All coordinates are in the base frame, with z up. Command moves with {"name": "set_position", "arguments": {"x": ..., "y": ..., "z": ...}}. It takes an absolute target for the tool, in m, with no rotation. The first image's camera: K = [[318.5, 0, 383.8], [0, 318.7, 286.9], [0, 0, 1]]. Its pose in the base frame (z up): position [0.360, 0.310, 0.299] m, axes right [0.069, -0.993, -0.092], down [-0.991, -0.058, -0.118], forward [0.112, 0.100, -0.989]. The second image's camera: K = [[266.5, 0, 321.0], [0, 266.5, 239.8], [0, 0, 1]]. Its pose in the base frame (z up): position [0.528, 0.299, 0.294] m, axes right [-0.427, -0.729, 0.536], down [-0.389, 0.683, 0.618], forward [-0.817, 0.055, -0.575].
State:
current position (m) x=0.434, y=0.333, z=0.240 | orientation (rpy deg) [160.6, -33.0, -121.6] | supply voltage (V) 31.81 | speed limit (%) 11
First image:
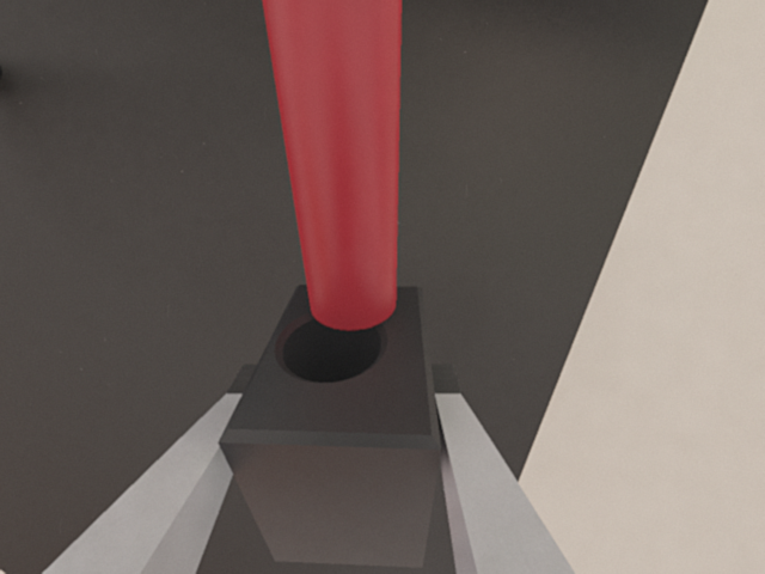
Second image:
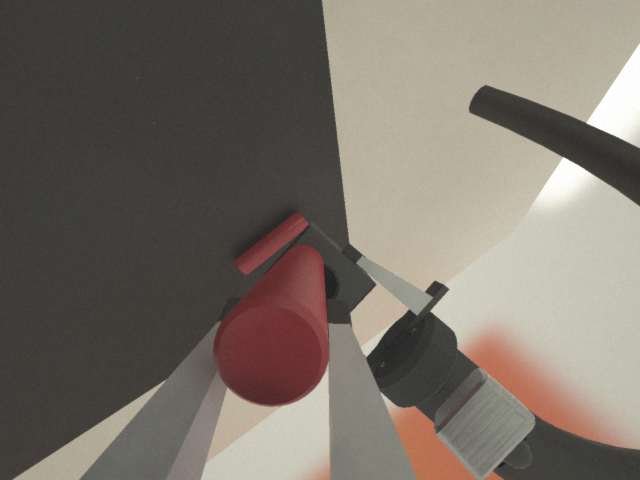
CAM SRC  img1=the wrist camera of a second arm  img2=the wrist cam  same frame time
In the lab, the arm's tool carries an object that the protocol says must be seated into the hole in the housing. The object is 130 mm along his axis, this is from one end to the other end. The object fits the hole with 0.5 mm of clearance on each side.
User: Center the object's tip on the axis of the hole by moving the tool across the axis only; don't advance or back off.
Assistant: {"name": "set_position", "arguments": {"x": 0.423, "y": 0.336, "z": 0.254}}
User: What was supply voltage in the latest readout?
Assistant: 31.81 V
